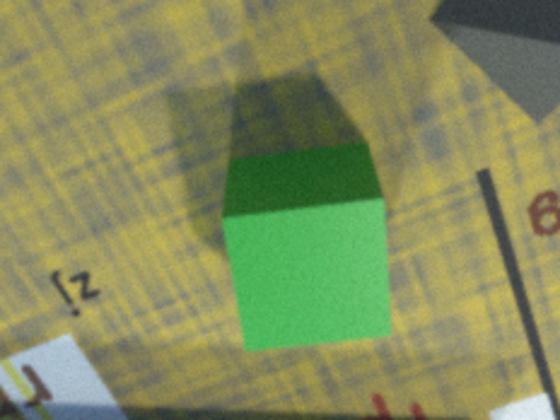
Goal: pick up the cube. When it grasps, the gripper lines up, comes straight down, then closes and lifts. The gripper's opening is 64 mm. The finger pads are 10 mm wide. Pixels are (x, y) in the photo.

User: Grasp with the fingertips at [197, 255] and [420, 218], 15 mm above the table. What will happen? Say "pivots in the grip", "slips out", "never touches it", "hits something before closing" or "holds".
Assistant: holds
